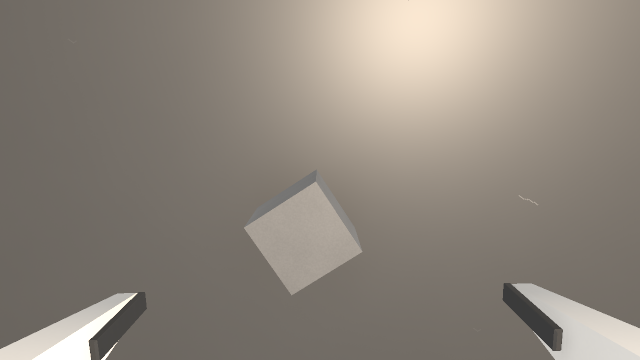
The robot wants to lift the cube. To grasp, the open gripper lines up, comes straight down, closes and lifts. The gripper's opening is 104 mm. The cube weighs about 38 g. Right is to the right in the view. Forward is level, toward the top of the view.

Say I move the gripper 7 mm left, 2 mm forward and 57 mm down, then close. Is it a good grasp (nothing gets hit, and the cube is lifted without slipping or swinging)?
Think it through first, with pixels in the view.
Open fingertips: (188, 234) and (426, 228)
Their height above the table: 22 mm
Way in: clear.
The fingers overlap it by 13 mm from their tips.
Width at the pads: 43 mm
Once gripped, the pads press on it about 20° from head-on.
Weight: about 38 g
Center of mass: (305, 227), 1 mm horizontally from the middle of where it's gripped
The pads can hold that.
Answer: Yes.

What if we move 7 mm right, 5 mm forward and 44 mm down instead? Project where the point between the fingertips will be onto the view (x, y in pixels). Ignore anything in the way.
(340, 233)

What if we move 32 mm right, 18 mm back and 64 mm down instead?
(392, 267)
